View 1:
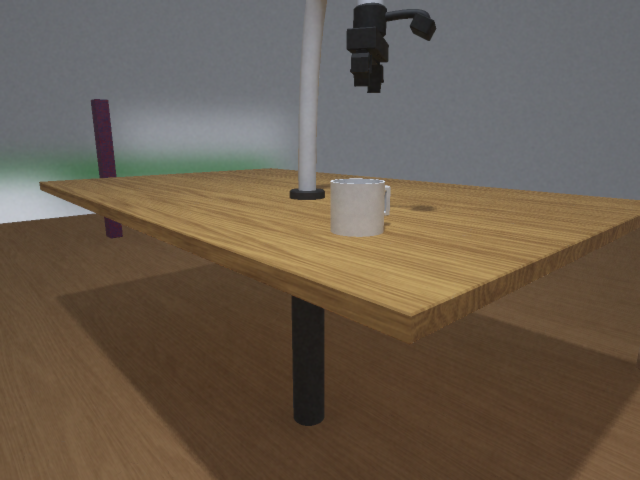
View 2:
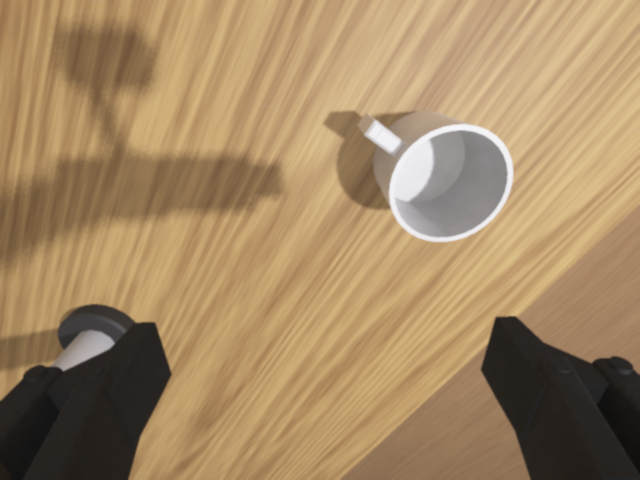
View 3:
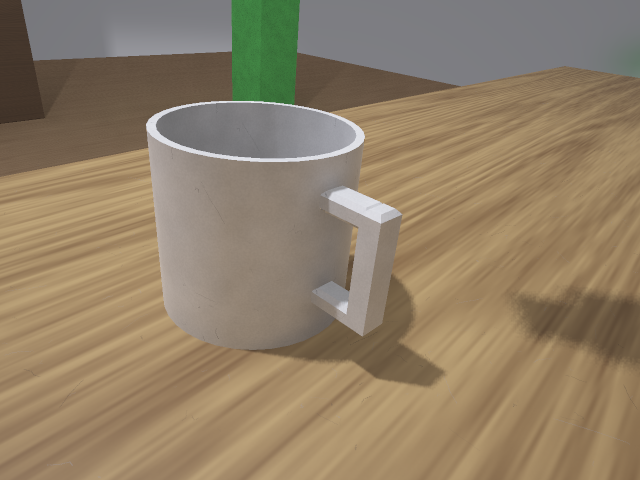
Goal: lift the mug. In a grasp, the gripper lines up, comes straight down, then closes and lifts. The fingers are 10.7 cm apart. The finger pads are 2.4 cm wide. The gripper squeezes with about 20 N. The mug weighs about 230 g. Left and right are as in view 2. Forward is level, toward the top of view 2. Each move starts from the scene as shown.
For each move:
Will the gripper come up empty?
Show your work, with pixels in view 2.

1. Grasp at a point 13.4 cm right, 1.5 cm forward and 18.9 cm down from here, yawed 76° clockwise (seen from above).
Open fingertips: (482, 92) and (487, 219)
Their height above the table: 4.2 cm
Way in: clear.
The fingers overlap it by 4.0 cm from their tips.
They meet a corner or a slope.
That's too steep for friction to hold.
Answer: Yes.

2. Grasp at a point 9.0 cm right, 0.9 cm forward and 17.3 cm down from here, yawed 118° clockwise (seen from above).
Open fingertips: (399, 229) and (482, 108)
Their height above the table: 5.8 cm
Way in: clear.
The fingers overlap it by 2.4 cm from their tips.
Width at the pads: 8.7 cm
Once gripped, the pads press on it head-on.
Weight: about 230 g
Center of mass: (425, 166), 0.2 cm horizontally from the middle of where it's gripped
The pads can hold that.
Answer: No.

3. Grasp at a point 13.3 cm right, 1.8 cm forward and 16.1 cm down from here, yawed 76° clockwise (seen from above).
Open fingertips: (500, 90) and (503, 229)
Their height above the table: 6.9 cm
Way in: clear.
The fingers overlap it by 1.2 cm from their tips.
They meet a corner or a slope.
That's too steep for friction to hold.
Answer: Yes.

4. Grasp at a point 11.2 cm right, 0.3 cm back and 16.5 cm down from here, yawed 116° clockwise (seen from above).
Open fingertips: (427, 247) and (511, 127)
Their height above the table: 6.6 cm
Way in: clear.
The fingers overlap it by 1.6 cm from their tips.
Width at the pads: 8.3 cm
Once gripped, the pads press on it about 10° from head-on.
Weight: about 230 g
Center of mass: (425, 166), 2.7 cm horizontally from the middle of where it's gripped
The pads can hold that.
Answer: No.

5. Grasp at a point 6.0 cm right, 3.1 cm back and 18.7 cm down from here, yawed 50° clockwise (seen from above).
Open fingertips: (352, 169) and (424, 254)
Their height above the table: 4.4 cm
Way in: clear.
The fingers overlap it by 3.8 cm from their tips.
They meet a corner or a slope.
That's too steep for friction to hold.
Answer: Yes.

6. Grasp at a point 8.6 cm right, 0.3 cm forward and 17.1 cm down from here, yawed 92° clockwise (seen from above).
Open fingertips: (421, 243) and (443, 110)
Their height above the table: 6.0 cm
Way in: clear.
The fingers overlap it by 2.2 cm from their tips.
Width at the pads: 8.7 cm
Once gripped, the pads press on it head-on.
Weight: about 230 g
Center of mass: (425, 166), 0.3 cm horizontally from the middle of where it's gripped
The pads can hold that.
Answer: No.

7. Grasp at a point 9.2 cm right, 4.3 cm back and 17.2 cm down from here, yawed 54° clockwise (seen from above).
Open fingertips: (397, 185) and (458, 275)
Their height above the table: 5.9 cm
Way in: a finger hits the mug at (389, 195).
Answer: Yes.

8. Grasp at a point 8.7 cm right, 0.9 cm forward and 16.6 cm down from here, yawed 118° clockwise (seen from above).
Open fingertips: (396, 232) and (481, 110)
Their height above the table: 6.4 cm
Way in: clear.
The fingers overlap it by 1.7 cm from their tips.
Width at the pads: 8.7 cm
Once gripped, the pads press on it head-on.
Weight: about 230 g
Center of mass: (425, 166), 0.1 cm horizontally from the middle of where it's gripped
The pads can hold that.
Answer: No.
